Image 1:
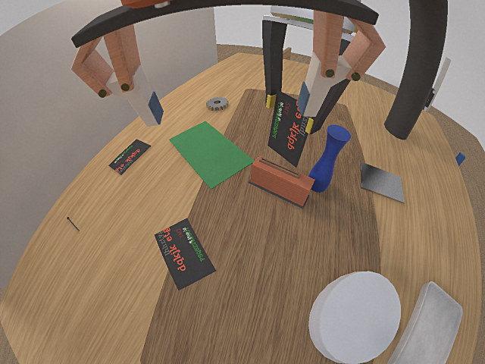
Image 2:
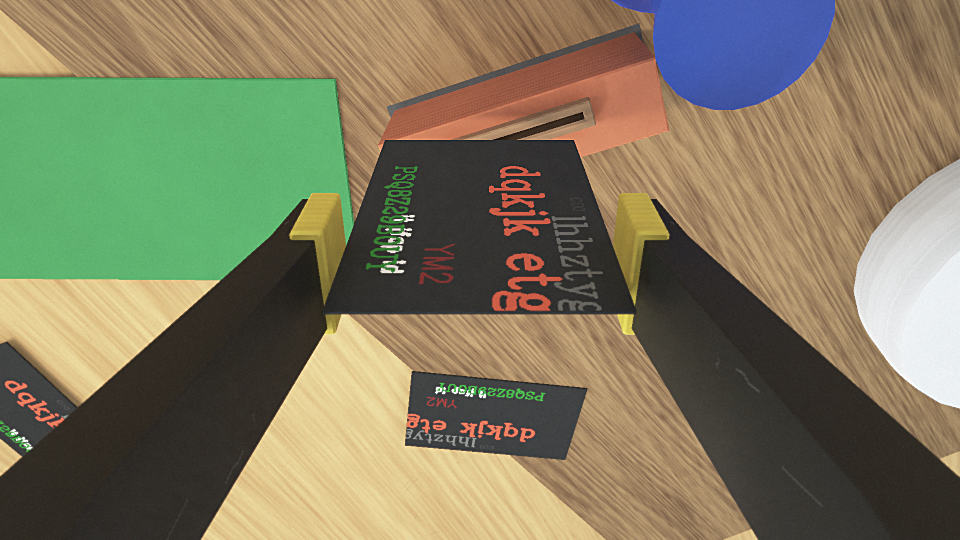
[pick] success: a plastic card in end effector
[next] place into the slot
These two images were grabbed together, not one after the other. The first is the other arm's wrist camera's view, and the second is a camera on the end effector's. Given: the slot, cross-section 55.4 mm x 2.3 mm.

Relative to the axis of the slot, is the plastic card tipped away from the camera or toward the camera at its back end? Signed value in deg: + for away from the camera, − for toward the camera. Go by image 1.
-1
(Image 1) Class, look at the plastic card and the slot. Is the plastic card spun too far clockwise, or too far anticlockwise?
clockwise
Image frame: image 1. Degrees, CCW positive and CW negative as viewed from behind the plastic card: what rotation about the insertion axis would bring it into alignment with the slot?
19°
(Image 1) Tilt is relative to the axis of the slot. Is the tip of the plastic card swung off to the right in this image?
No.
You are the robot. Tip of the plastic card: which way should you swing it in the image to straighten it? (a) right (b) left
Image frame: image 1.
a
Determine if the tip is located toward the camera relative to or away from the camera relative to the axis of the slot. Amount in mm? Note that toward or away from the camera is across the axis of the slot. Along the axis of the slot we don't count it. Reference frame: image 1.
Away, 6.8 mm
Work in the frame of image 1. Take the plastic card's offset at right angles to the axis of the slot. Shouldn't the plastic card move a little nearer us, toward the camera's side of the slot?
Yes
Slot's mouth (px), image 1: (279, 166)
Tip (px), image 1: (281, 156)
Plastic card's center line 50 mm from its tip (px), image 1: (289, 125)
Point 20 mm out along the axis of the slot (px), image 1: (282, 155)
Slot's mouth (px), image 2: (495, 143)
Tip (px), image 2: (479, 141)
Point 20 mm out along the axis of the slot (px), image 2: (494, 168)
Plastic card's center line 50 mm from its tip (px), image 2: (479, 219)
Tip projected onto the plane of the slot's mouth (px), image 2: (480, 126)
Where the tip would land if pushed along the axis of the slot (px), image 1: (280, 162)
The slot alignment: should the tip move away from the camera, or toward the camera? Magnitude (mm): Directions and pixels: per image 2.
Away, 4.9 mm
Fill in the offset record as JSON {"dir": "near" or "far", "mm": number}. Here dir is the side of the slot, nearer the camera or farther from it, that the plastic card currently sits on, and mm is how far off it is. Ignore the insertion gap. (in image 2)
{"dir": "near", "mm": 4.9}
